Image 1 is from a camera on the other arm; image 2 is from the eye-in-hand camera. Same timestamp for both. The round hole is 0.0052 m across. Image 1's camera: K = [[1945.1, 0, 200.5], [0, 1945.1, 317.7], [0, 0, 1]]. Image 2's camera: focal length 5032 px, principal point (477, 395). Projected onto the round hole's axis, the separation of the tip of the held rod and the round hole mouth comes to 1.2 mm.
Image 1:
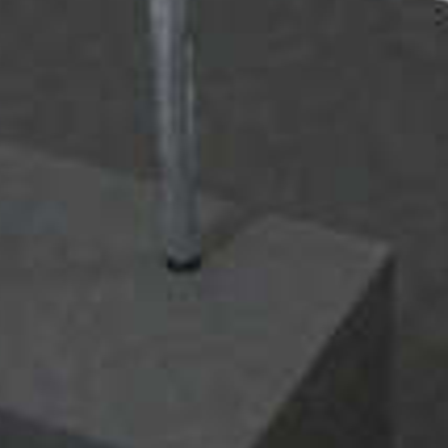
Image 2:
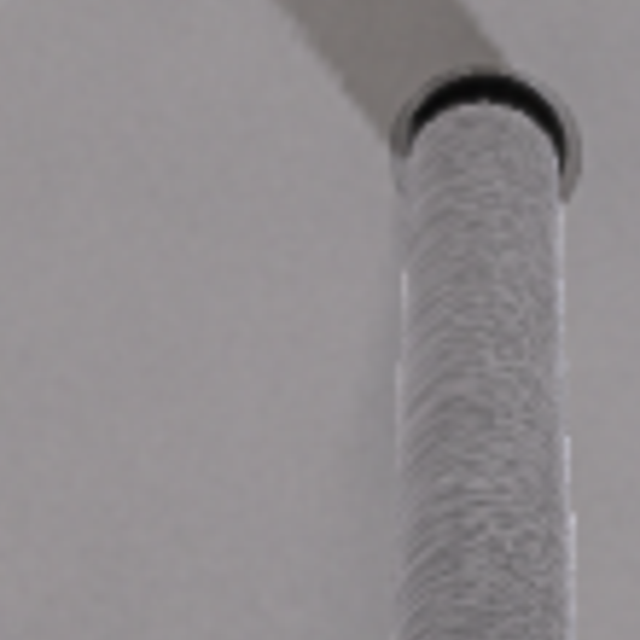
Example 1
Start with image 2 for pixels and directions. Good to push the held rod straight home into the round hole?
Yes. It's lined up and straight, so slide it straight in.
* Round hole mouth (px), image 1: (183, 260)
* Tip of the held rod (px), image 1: (183, 253)
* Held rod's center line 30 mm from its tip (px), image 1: (172, 75)
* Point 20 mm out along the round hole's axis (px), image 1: (175, 143)
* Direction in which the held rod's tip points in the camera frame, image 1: [0.04, 0.75, 0.66]
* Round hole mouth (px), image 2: (485, 154)
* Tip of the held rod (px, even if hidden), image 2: (482, 167)
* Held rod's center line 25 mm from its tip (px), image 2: (483, 533)
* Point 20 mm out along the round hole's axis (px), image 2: (464, 433)
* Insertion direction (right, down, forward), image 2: [0.03, -0.44, 0.90]
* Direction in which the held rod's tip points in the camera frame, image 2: [0.00, -0.44, 0.90]
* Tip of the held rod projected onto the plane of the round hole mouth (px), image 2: (483, 151)
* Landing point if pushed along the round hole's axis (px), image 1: (184, 260)

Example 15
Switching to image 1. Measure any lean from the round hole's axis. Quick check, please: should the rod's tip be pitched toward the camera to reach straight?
Yes

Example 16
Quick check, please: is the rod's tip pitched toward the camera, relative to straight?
No
